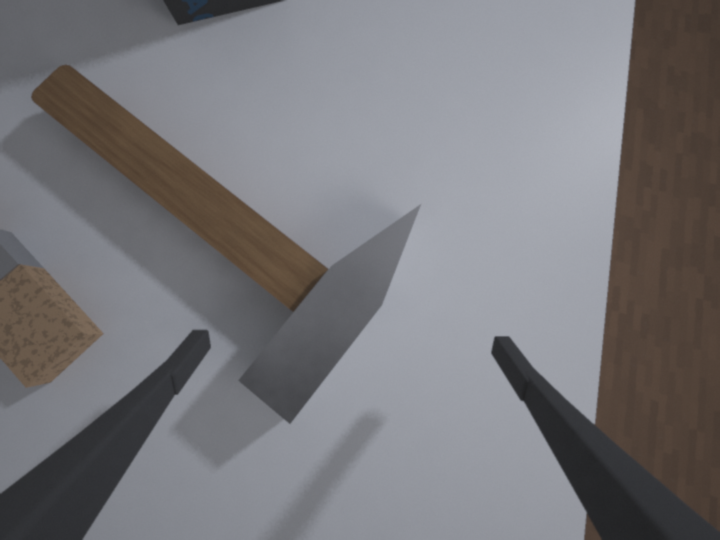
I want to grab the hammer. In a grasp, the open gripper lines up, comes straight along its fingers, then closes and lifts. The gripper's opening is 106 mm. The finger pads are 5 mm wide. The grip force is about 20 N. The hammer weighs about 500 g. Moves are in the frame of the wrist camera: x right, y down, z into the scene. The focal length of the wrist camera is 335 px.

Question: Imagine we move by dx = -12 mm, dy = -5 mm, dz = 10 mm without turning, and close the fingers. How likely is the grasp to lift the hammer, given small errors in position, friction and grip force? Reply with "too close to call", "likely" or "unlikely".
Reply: unlikely

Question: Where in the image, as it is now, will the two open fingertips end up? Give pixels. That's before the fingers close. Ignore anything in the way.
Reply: (191, 322) and (452, 327)

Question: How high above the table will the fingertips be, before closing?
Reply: 26 mm

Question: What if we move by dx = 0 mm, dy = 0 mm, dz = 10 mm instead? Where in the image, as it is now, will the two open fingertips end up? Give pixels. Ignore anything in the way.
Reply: (220, 333) and (481, 339)
